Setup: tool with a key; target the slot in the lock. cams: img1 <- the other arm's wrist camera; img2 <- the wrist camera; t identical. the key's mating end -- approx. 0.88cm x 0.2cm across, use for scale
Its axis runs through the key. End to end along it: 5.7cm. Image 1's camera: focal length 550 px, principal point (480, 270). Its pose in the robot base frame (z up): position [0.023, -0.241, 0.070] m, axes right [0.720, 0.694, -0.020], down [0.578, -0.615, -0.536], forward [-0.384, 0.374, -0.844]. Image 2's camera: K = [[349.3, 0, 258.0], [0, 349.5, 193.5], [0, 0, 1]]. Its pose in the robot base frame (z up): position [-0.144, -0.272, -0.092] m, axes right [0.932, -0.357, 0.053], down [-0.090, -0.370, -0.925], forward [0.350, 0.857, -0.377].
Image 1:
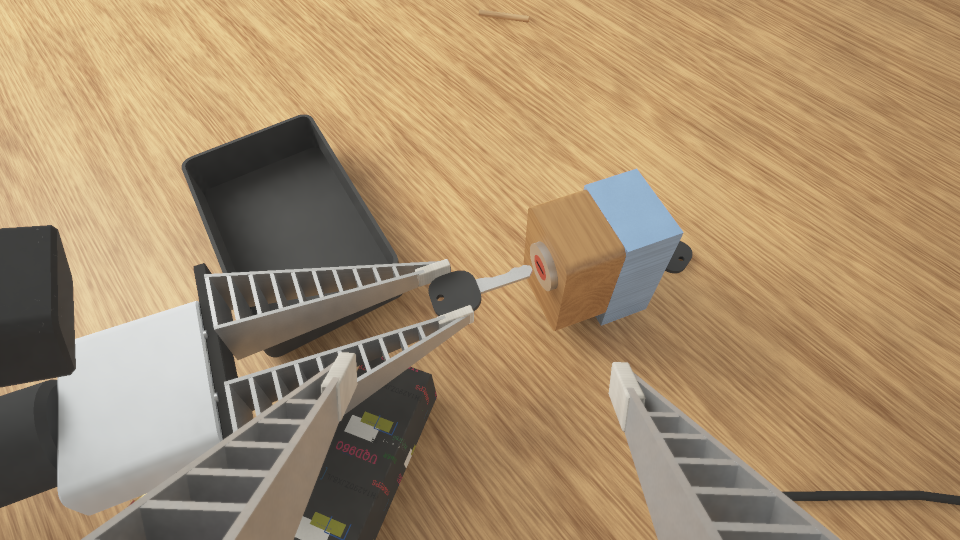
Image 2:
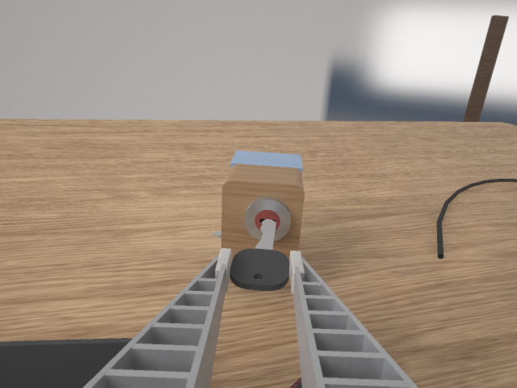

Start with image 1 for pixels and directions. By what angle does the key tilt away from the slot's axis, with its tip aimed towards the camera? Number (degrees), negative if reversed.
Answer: 4

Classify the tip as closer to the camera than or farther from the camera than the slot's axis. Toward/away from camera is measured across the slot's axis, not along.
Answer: Closer

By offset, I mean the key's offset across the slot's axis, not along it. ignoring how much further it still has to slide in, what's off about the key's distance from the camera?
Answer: it's too close

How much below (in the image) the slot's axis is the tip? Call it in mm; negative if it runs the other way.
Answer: -0.9

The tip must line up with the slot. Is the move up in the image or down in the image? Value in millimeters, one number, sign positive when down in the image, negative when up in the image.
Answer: 0.9
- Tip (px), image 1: (531, 268)
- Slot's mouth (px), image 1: (540, 267)
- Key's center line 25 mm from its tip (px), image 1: (487, 283)
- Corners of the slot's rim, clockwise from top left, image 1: (536, 260), (543, 273), (543, 275), (536, 262)
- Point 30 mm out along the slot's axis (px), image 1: (489, 285)
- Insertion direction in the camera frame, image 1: [0.93, -0.31, 0.18]
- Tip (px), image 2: (268, 220)
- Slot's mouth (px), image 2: (267, 221)
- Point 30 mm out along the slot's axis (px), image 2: (264, 247)
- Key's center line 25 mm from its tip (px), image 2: (264, 245)
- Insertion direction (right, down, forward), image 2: [0.07, -0.37, 0.93]
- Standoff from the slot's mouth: 5.6 mm
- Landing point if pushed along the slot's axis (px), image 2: (269, 216)
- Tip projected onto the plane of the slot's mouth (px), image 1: (541, 265)
